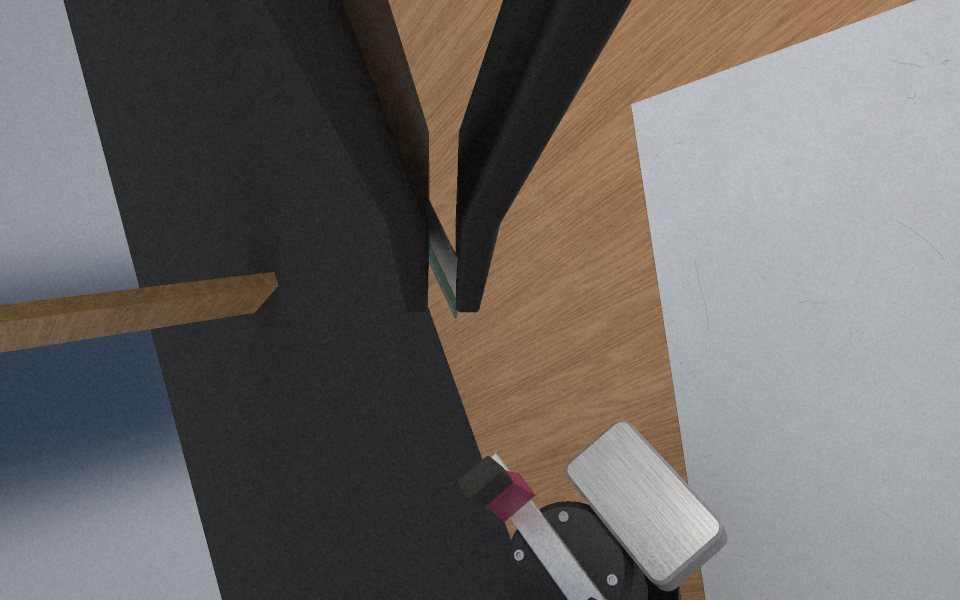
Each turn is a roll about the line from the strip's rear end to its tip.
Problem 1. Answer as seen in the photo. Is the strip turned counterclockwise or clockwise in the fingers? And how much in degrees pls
counterclockwise, 24 degrees
